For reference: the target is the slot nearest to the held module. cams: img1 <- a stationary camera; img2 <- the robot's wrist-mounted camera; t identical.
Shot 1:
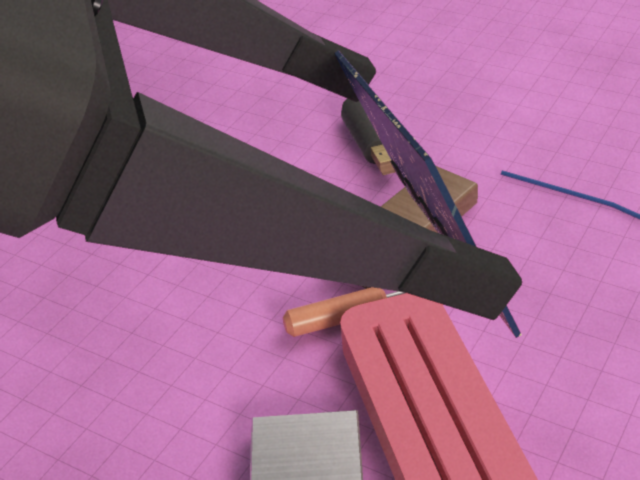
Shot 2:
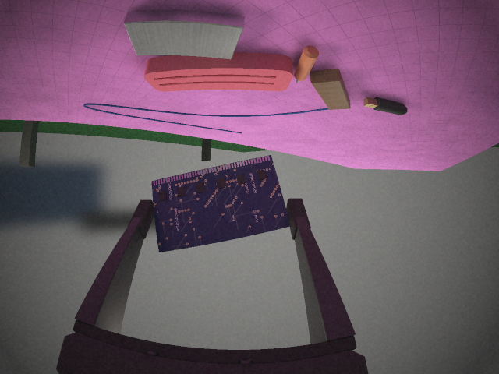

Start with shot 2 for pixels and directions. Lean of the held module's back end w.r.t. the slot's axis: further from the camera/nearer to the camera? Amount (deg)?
nearer, 23°
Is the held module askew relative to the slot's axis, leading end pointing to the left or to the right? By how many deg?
left, 10°
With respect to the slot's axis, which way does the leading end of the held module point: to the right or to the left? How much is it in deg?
left, 10°
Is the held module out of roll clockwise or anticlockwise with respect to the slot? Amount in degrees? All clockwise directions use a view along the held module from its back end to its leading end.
0°
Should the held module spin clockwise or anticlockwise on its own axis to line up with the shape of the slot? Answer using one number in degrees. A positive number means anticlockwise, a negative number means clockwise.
0
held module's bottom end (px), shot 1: (457, 254)
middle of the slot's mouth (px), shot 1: (453, 412)
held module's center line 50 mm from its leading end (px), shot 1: (377, 101)
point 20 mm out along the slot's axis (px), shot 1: (454, 368)
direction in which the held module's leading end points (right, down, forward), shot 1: [0.46, 0.76, 0.46]
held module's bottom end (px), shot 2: (209, 168)
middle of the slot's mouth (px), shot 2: (214, 82)
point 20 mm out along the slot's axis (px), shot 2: (212, 106)
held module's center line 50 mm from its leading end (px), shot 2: (222, 239)
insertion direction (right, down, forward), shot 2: [0.03, -1.00, -0.03]
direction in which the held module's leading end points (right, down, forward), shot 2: [-0.21, -0.92, 0.32]
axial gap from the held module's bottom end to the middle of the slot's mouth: 64.6 mm
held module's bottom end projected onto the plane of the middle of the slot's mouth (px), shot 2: (214, 82)
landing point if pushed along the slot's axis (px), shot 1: (453, 412)
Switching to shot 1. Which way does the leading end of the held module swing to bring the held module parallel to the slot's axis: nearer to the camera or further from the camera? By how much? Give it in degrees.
further, 5°
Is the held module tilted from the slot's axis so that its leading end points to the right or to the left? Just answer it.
right
